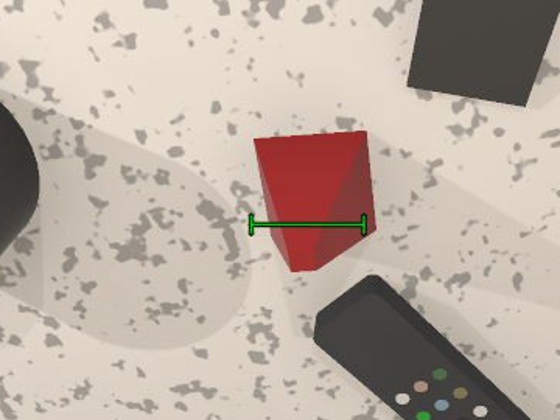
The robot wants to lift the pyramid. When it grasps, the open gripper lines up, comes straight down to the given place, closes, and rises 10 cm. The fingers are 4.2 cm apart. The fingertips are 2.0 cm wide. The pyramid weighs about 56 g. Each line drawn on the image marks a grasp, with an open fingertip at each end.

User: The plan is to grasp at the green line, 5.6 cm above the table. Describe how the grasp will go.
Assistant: It's held firmly, and lifts cleanly.
